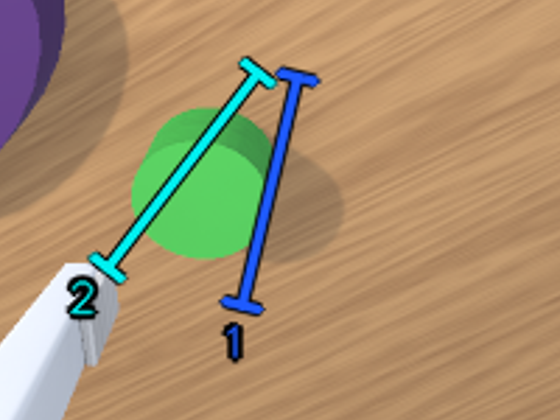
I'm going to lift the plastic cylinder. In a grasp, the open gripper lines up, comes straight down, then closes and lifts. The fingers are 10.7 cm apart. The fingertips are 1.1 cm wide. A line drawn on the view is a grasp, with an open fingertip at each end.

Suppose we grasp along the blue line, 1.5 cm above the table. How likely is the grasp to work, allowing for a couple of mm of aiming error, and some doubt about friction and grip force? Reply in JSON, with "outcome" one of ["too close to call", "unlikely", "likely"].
{"outcome": "unlikely"}
